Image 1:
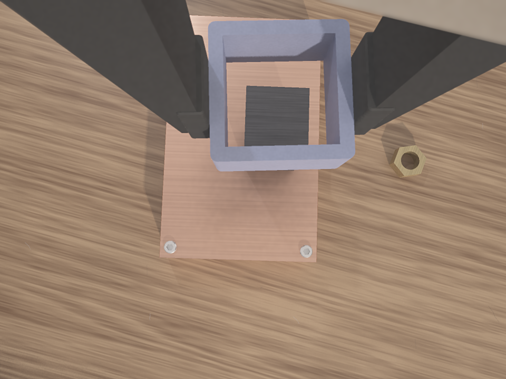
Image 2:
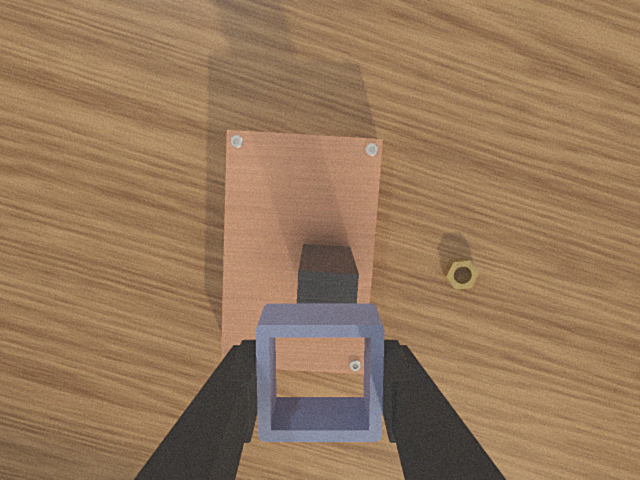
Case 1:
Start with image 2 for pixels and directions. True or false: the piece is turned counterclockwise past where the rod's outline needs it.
True
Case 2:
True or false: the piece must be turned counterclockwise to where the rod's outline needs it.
False
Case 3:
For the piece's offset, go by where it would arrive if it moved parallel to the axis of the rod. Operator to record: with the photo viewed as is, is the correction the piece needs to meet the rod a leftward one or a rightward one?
Rightward
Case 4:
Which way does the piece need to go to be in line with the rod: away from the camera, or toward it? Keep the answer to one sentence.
It needs to go toward the camera.
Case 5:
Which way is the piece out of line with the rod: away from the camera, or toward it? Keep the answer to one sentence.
It is out of line away from the camera.
